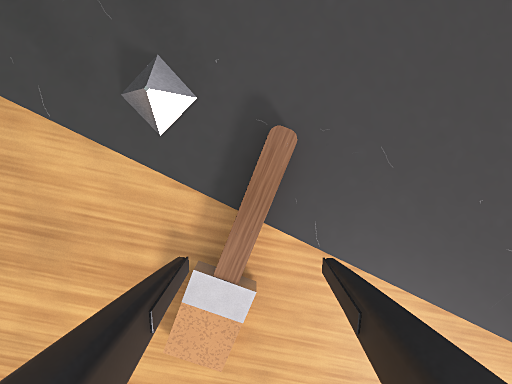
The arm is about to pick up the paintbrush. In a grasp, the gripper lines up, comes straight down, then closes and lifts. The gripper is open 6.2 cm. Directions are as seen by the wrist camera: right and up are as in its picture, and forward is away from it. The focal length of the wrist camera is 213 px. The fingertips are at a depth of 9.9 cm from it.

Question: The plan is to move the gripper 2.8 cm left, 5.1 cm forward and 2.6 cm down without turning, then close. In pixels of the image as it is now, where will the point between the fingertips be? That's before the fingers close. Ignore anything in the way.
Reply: (215, 276)

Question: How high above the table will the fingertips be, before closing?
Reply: 0.8 cm

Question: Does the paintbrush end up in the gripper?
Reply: Yes

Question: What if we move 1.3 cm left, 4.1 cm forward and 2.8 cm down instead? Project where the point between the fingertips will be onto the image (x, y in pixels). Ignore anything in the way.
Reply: (236, 285)

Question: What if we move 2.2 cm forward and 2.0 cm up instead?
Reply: (255, 216)

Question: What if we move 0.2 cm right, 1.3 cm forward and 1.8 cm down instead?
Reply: (260, 290)

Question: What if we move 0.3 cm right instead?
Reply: (261, 264)

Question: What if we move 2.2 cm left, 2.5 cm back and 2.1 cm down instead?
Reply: (193, 348)

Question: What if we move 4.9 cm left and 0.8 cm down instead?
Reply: (150, 281)

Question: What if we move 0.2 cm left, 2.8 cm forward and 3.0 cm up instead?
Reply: (252, 198)
